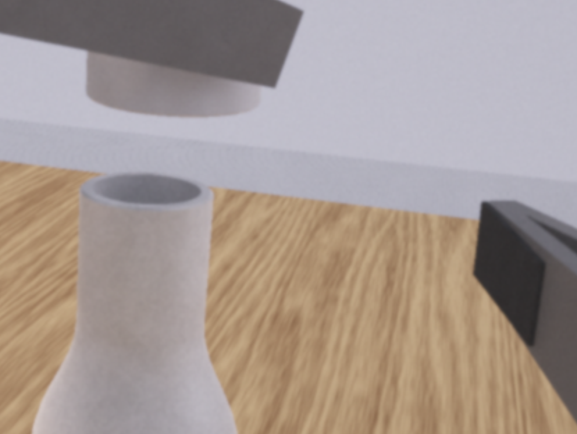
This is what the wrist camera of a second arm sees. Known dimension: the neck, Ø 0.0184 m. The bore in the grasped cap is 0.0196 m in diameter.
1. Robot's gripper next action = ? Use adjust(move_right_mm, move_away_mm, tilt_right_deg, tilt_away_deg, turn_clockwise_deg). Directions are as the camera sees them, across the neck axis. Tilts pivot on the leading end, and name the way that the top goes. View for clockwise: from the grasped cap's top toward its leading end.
adjust(-2.9, -2.0, 0, 1, 0)
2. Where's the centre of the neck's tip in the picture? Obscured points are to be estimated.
[146, 188]
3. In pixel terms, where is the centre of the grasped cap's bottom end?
[172, 97]
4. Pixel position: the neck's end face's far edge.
[148, 171]
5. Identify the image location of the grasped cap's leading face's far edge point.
[172, 81]
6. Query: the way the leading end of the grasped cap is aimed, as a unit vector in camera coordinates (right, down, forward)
[-0.04, 0.93, 0.36]
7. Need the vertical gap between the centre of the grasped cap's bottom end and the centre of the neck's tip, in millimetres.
12.3
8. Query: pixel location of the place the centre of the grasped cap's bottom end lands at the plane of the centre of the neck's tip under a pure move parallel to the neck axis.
[168, 185]
